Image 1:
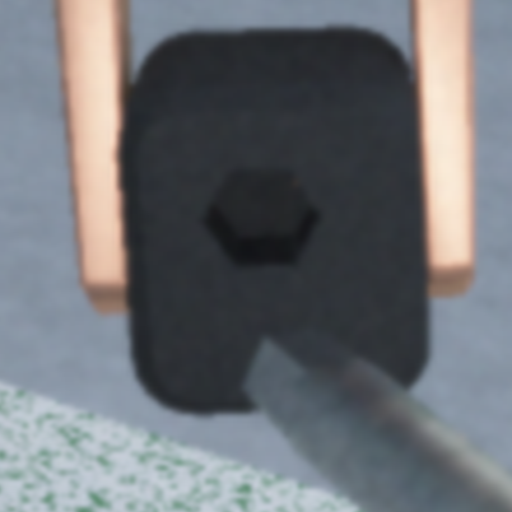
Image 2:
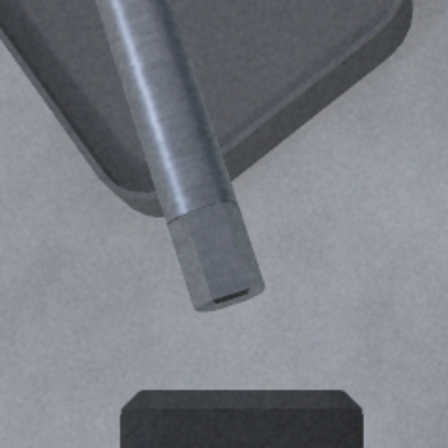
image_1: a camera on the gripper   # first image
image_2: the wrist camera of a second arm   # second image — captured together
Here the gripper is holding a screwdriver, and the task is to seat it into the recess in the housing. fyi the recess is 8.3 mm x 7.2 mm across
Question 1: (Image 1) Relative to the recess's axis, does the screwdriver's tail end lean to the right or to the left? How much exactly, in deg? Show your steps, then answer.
Leading end at (295, 375)
20 mm back along its center line: (388, 453)
If it were straight, that would be at (291, 463)
The difference has a component of 96.1 px to the right
At about 15.6 px/mm, that's 96.1 / 15.6 = 6.2 mm
Its tail end leans asin(6.2 / 20) = 18° that way, so its leading end points to the left
So: 18 degrees right

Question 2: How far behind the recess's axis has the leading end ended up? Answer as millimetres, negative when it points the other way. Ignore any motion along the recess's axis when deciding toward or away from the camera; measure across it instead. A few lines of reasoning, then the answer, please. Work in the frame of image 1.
Image 1: leading end at (295, 375), recess at (261, 220)
Image 2: leading end at (231, 302), recess at (251, 392)
Let g be the gap along the axis, d the offset away from image 1's camera, and s the offset to the right in image 1
s ≈ 3.2 mm
In image 1 it looks 11.0 mm out along the axis: 0.24 g + 0.97 d - 0.03 s = 11.0
In image 2 it looks 9.3 mm out along the axis: 1.0 g - 0.03 d = 9.3
Solving: g = 9.6 mm, d = 9.1 mm
So: 9.1

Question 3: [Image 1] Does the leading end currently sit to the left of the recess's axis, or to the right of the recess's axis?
right
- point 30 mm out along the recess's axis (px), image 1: (249, 331)
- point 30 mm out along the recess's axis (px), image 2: (250, 91)
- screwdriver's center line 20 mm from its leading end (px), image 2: (174, 128)
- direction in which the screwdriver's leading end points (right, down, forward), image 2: [0.31, 0.93, -0.18]
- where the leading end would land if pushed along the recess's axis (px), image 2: (231, 394)
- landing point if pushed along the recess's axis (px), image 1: (296, 338)

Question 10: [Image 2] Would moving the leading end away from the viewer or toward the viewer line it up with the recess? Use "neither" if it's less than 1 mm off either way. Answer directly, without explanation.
toward
